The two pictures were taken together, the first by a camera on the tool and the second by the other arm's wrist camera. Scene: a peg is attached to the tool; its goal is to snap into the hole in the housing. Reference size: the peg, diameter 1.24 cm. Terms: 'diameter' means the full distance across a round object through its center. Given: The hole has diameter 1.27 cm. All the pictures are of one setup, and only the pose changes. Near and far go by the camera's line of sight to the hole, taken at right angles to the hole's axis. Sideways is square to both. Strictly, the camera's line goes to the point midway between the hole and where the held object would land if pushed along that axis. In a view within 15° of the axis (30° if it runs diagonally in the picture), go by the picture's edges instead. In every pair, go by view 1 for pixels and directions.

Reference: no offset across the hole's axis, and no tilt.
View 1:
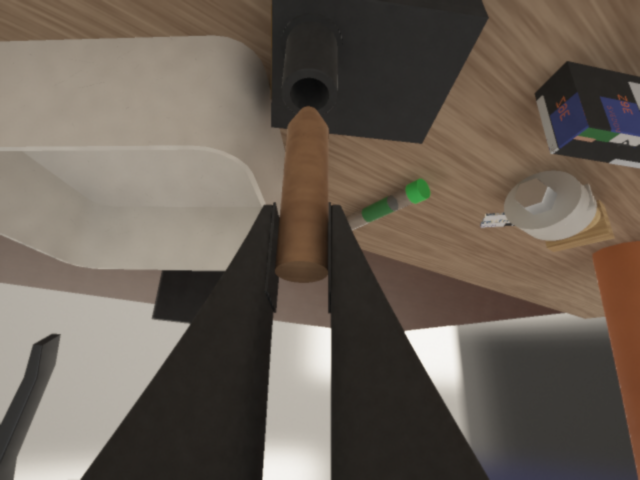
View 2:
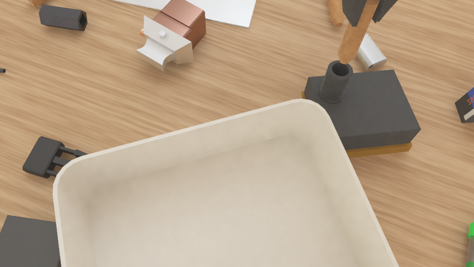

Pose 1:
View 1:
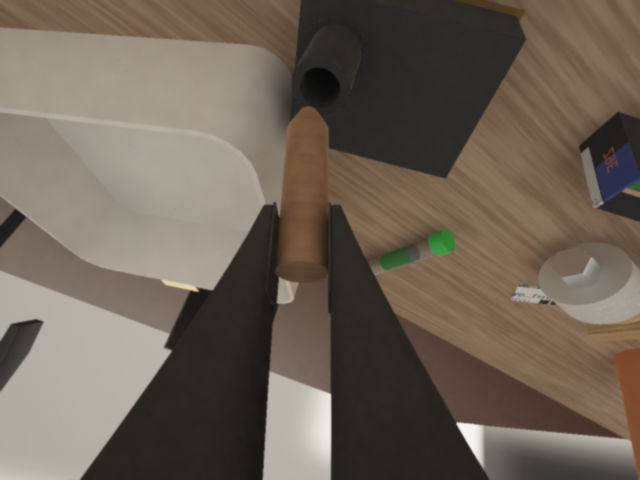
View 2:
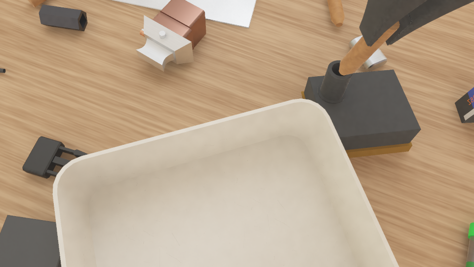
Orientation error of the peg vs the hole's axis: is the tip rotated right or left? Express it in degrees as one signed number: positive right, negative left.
-14.2
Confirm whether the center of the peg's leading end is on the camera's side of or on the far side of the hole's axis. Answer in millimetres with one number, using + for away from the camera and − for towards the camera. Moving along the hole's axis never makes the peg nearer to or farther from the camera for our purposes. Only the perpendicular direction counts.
6.5
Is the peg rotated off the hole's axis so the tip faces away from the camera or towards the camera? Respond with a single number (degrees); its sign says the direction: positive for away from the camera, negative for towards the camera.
-5.1

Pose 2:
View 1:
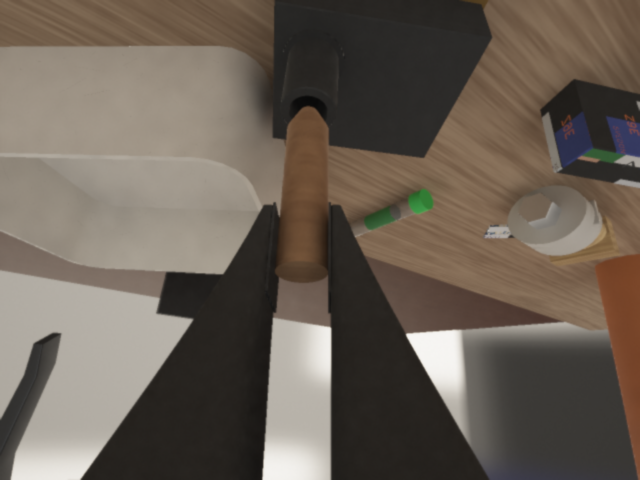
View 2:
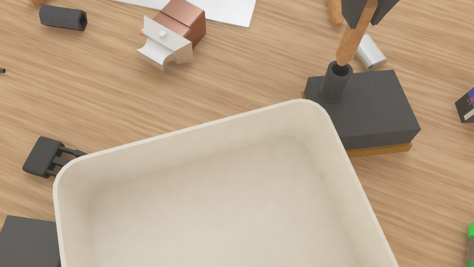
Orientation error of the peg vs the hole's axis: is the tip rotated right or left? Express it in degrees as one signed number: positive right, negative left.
-2.0
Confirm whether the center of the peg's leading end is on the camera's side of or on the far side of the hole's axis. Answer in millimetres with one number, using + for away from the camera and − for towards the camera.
-2.6
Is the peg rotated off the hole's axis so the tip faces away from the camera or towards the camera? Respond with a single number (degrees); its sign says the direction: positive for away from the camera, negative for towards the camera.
0.4

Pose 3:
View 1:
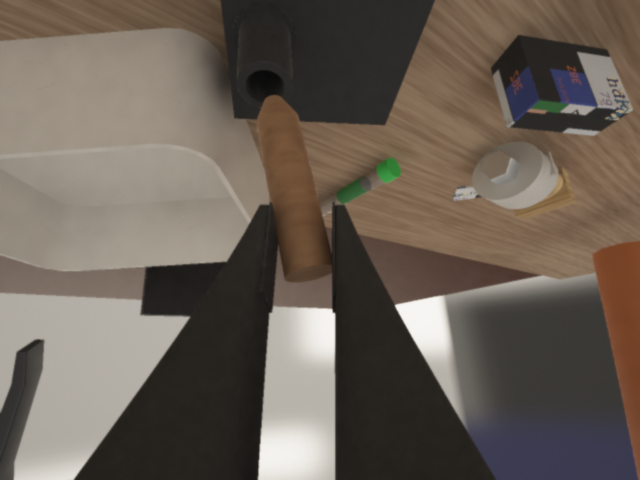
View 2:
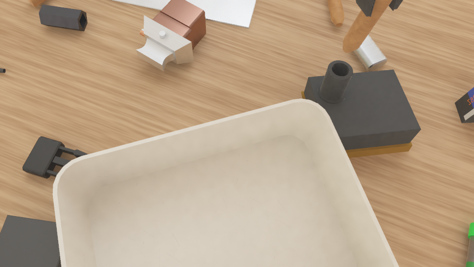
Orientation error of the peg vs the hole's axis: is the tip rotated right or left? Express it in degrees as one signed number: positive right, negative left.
-8.6
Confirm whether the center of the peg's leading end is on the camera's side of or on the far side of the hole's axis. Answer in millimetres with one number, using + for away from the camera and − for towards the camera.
-5.9
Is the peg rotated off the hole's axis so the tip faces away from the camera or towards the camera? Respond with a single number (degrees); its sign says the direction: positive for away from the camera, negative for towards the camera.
-3.9

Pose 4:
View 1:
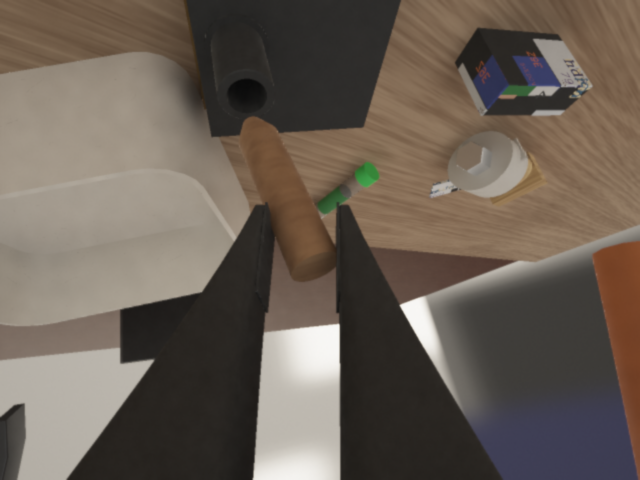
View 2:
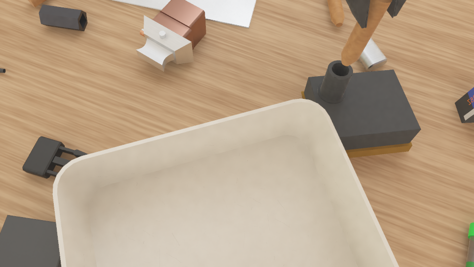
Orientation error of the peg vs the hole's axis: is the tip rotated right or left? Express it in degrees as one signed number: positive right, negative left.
-8.9
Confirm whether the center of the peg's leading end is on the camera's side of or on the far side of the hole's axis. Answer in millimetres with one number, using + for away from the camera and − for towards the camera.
2.7
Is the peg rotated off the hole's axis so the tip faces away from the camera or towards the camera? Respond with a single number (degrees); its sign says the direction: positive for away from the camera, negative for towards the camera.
2.5
